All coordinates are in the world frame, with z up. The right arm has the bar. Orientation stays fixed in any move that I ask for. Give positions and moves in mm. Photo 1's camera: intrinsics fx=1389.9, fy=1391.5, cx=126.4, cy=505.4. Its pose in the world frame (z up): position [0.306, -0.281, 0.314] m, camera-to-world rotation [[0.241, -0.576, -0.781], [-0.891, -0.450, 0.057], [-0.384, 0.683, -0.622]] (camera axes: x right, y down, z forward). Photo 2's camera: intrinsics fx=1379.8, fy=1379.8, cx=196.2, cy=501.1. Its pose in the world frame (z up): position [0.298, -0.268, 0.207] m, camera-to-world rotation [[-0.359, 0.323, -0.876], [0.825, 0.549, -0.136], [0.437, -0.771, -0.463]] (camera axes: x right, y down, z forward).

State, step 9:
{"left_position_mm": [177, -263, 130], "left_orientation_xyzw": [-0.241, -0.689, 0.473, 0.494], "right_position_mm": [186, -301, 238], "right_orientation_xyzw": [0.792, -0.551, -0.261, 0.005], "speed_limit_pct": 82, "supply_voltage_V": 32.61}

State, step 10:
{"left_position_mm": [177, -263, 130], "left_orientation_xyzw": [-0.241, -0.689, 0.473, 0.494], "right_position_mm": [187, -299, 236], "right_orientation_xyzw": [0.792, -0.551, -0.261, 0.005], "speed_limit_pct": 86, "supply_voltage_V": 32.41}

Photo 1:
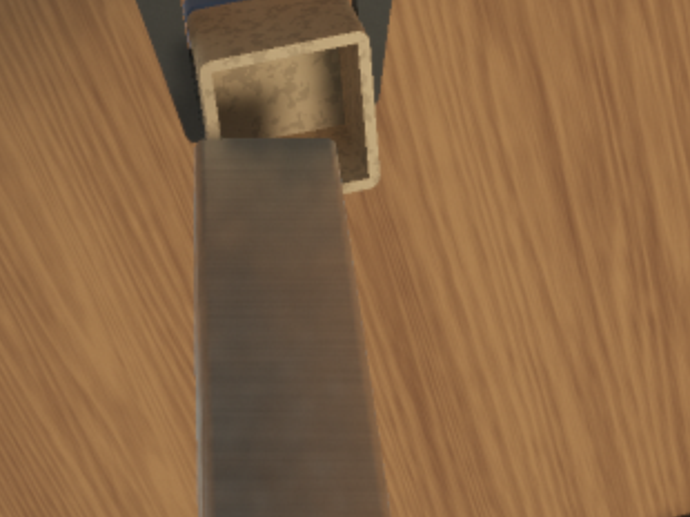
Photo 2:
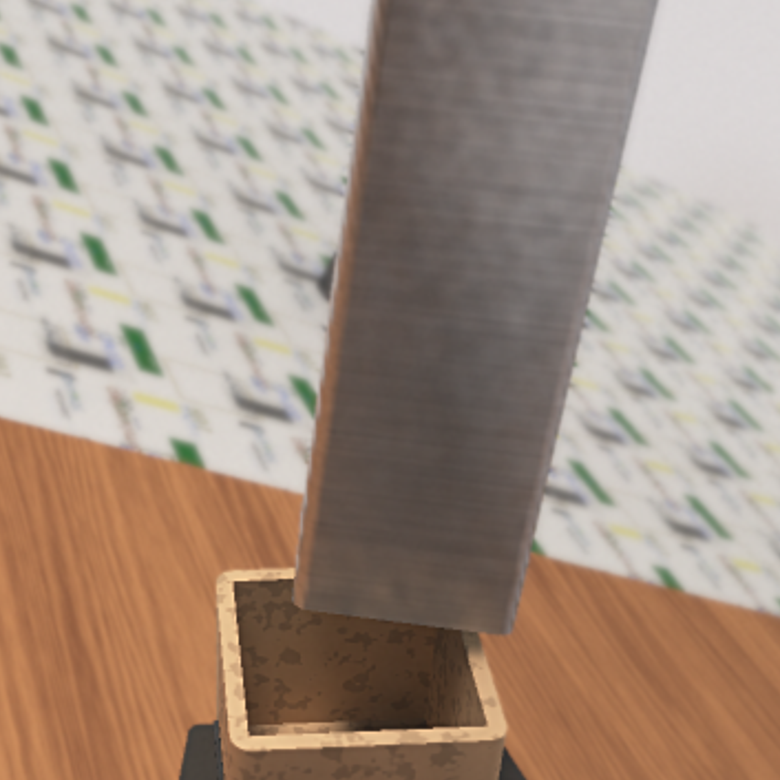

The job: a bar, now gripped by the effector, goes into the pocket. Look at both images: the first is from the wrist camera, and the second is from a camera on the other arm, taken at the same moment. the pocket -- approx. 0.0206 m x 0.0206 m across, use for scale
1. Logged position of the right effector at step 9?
[186, -301, 238]
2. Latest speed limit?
86%
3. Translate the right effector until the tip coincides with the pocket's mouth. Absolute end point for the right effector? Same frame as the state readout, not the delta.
[197, -299, 231]
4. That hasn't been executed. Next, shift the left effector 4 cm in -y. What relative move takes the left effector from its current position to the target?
[0, -40, 0]
